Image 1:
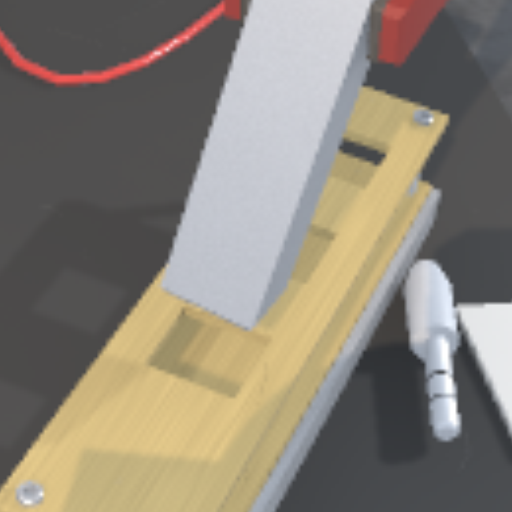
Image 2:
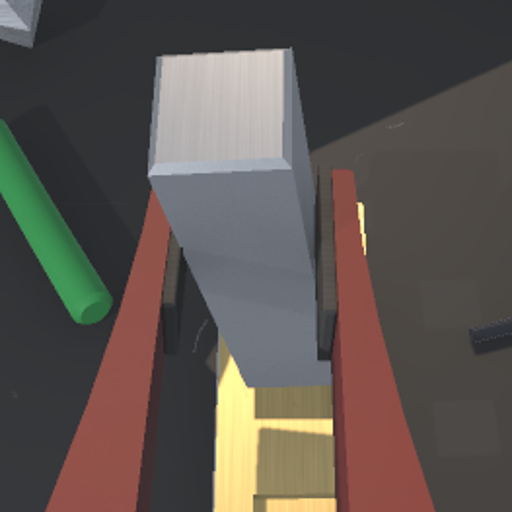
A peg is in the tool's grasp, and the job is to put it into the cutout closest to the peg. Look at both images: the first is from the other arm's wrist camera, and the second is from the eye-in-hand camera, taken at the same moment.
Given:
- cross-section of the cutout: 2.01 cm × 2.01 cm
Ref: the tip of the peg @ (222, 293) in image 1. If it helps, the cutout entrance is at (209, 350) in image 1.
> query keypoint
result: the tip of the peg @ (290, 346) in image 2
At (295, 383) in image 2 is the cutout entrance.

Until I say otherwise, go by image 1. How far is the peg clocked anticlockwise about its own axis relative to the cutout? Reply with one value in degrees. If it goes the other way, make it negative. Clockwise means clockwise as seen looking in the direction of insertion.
-1

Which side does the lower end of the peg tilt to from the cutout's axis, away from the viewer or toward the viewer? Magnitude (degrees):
toward, 11 degrees

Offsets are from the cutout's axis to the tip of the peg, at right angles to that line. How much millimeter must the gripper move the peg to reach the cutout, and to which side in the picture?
1 mm to the left

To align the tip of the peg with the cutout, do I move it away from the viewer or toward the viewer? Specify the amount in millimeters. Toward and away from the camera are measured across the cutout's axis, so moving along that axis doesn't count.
0 mm

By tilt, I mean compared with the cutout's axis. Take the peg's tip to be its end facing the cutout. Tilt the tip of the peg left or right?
Right

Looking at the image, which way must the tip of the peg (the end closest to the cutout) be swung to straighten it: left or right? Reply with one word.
right

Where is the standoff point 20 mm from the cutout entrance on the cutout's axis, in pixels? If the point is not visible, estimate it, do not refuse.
(218, 279)

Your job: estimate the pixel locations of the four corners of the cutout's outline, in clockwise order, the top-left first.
(185, 305), (272, 338), (234, 399), (144, 363)

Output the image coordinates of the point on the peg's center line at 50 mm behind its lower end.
(299, 70)

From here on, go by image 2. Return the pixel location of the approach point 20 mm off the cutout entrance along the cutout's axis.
(295, 338)

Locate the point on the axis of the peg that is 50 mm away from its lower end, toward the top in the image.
(264, 259)

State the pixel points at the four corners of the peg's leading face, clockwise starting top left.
(253, 312), (328, 309), (329, 381), (253, 384)

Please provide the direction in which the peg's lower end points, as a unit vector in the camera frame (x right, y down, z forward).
[0.05, 0.49, 0.87]

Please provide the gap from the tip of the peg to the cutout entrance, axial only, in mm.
17 mm

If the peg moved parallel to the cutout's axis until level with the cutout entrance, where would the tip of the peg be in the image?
(290, 383)

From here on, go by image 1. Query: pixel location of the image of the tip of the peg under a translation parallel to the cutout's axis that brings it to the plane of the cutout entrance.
(214, 352)

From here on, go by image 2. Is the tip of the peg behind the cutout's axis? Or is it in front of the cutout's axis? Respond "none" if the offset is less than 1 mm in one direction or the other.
none
